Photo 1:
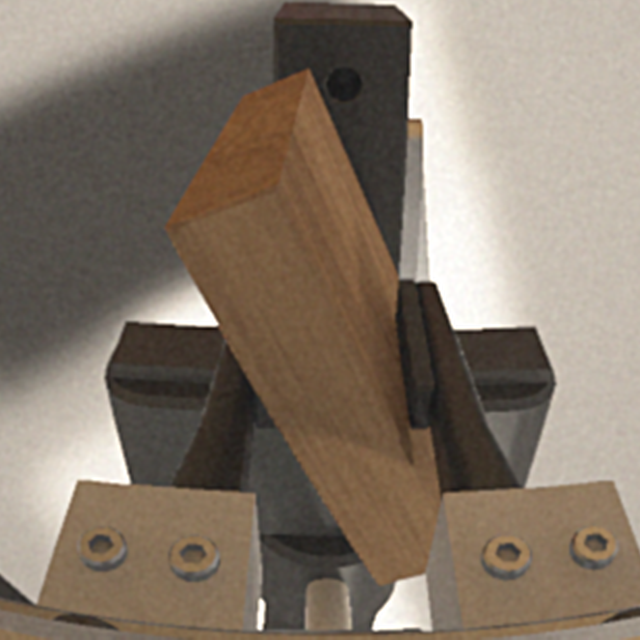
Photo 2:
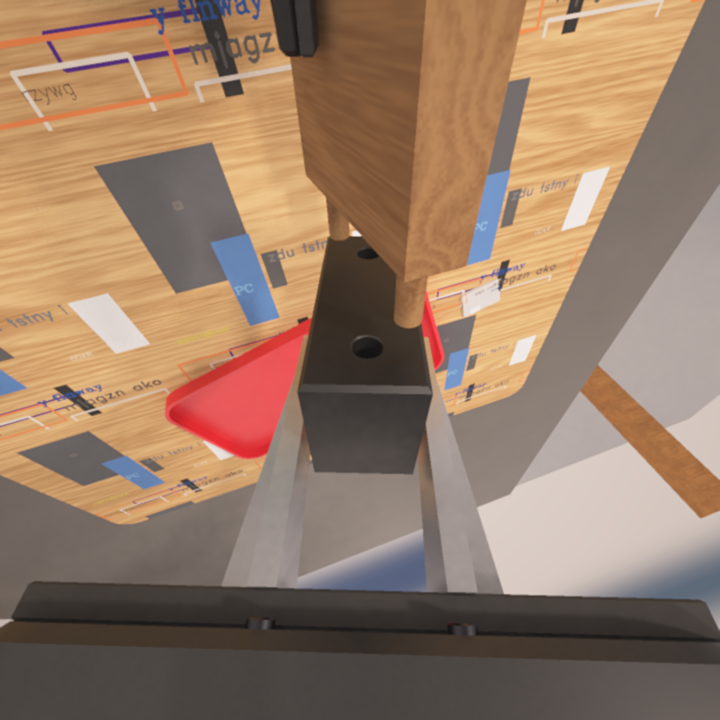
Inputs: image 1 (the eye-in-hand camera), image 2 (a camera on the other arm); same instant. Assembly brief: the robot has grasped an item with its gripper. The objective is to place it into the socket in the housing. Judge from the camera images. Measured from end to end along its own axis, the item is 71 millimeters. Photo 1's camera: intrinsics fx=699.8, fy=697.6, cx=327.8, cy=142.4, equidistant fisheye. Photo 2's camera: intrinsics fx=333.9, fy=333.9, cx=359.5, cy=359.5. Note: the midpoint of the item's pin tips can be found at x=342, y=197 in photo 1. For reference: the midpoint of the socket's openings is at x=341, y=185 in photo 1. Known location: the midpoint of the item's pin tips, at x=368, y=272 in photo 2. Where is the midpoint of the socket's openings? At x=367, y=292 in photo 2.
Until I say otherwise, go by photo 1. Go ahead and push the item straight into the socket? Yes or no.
No. Roll the item 24° clockwise, as seen from its rear end. Then slide it straight in.
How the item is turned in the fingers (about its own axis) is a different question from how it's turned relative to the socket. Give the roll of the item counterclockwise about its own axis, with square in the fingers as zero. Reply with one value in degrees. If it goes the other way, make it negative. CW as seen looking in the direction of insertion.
24
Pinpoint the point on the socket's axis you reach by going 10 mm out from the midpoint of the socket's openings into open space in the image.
x=342, y=203
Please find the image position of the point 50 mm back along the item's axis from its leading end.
x=340, y=333
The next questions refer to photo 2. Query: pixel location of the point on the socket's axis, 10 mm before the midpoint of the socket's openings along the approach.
x=368, y=258
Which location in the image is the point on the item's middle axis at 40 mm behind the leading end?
x=365, y=66
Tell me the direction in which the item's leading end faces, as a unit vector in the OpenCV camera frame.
[0.03, 0.69, 0.72]
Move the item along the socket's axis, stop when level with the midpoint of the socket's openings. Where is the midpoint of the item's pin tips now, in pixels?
x=367, y=292
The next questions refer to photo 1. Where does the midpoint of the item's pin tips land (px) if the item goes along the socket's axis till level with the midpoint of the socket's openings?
x=341, y=186
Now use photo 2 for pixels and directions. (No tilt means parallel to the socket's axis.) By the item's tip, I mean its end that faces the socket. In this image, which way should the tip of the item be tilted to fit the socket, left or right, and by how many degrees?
Left, 2 degrees
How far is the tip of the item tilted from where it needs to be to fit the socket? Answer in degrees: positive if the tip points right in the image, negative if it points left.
+2°
